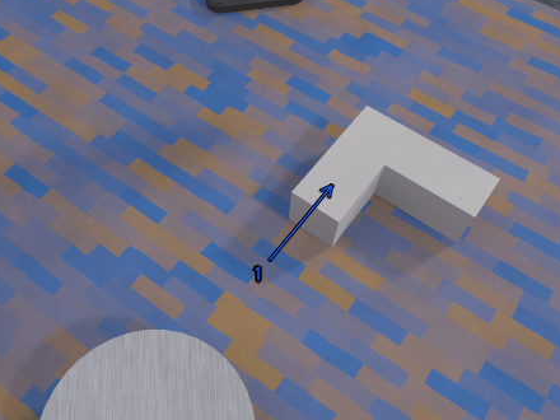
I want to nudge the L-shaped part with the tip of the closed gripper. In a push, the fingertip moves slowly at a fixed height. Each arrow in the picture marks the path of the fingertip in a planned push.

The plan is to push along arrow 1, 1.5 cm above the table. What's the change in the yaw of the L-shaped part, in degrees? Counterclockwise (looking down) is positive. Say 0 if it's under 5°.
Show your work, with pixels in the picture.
The push goes from (269, 260) to (331, 185).
In the picture, it goes mostly up.
The center of mass is at (384, 179).
The push's line passes left of the center of mass.
Pushing up, left of the center of mass, turns it clockwise.
Answer: -14
